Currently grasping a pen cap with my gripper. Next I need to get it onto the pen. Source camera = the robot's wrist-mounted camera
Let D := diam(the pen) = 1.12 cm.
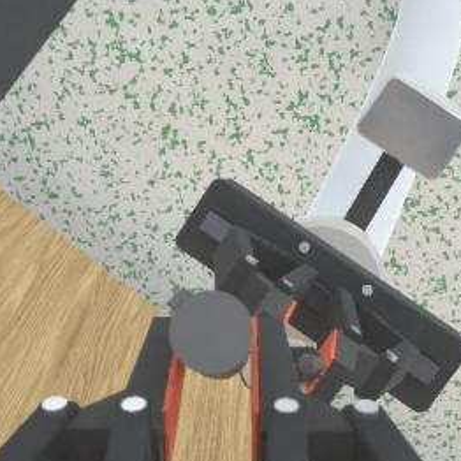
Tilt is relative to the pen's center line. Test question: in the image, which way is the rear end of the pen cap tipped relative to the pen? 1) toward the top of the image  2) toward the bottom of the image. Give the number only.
1

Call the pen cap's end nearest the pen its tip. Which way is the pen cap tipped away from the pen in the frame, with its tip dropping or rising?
dropping

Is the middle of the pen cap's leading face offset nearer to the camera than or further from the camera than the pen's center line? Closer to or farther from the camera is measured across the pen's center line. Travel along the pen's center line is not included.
nearer

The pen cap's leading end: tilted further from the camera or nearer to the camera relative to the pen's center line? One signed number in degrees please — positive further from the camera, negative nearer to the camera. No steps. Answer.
14

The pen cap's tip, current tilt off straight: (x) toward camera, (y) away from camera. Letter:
y
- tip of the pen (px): (318, 362)
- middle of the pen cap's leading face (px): (219, 348)
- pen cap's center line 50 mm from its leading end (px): (212, 333)
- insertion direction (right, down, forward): [-0.24, 0.22, 0.94]
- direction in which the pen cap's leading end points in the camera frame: [0.01, 0.23, 0.97]
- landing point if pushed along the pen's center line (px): (217, 349)
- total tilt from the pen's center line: 15°
